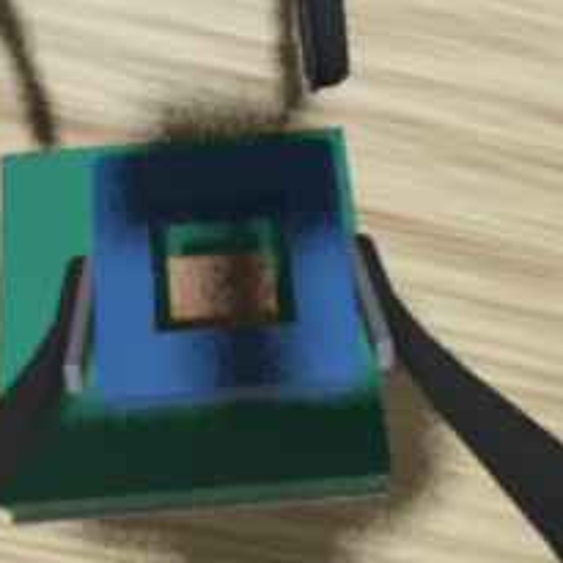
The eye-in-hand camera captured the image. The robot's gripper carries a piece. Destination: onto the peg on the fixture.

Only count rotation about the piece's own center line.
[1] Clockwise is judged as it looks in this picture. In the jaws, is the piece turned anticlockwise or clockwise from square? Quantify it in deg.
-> 0 degrees
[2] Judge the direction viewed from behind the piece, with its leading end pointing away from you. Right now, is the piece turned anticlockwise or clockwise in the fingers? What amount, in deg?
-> 0 degrees
